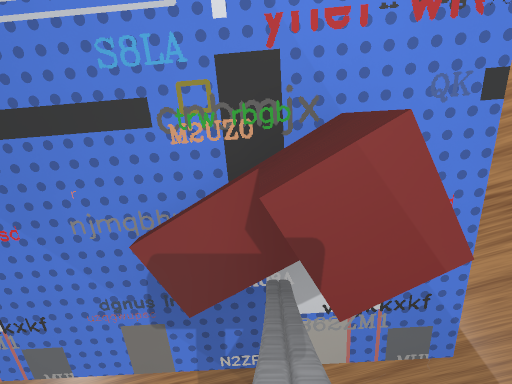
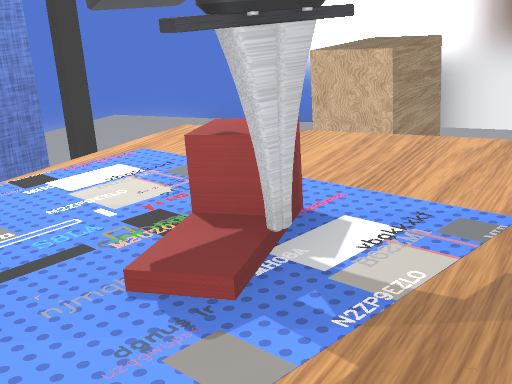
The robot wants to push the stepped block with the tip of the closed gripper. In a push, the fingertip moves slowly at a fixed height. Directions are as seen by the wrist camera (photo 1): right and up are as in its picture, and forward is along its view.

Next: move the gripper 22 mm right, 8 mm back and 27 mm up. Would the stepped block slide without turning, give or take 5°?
No.

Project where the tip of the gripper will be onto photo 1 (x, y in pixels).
[322, 236]
